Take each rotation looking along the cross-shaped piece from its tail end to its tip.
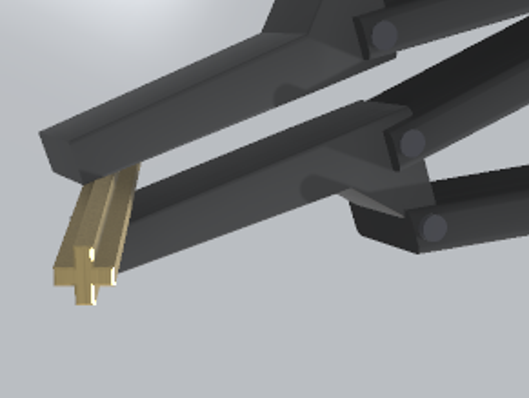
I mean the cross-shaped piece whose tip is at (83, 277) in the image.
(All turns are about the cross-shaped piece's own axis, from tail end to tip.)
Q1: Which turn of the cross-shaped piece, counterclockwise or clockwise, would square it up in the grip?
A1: clockwise

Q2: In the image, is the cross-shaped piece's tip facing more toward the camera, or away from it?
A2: toward
